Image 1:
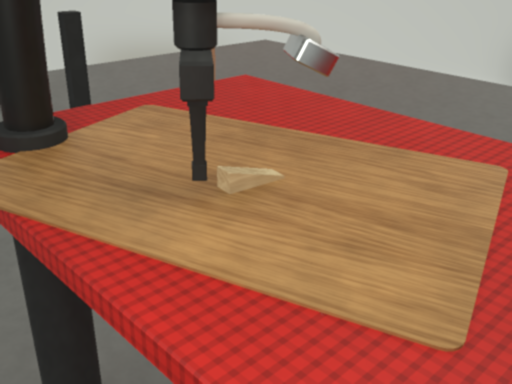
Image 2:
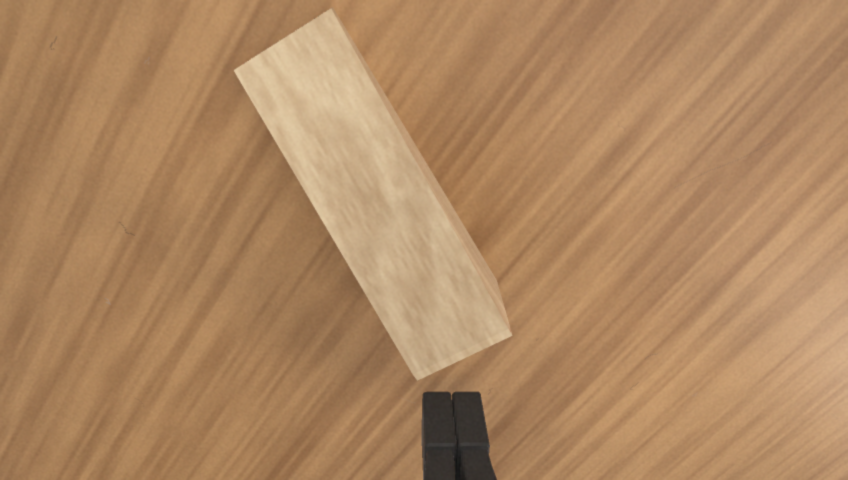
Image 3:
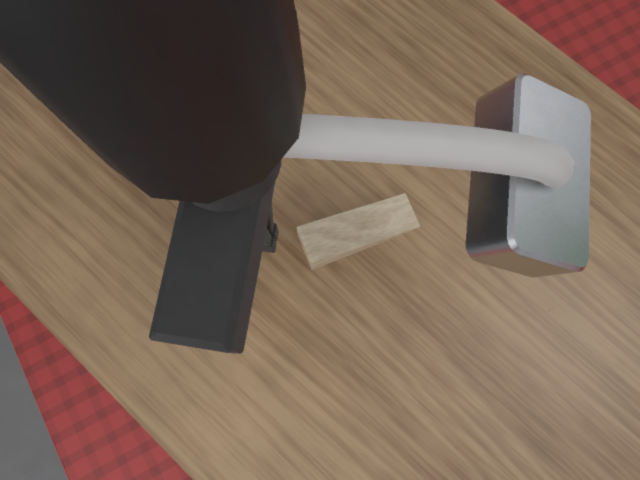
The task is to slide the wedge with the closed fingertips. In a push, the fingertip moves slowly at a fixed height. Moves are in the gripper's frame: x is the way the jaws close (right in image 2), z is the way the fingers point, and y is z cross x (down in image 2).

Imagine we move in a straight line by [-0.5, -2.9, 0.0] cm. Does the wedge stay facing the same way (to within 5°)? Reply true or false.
true

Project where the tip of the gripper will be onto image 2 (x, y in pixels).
[433, 316]

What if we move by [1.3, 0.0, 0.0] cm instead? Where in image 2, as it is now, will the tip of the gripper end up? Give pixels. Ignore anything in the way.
[500, 414]

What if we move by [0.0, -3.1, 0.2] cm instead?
[455, 305]

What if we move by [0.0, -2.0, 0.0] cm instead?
[453, 348]
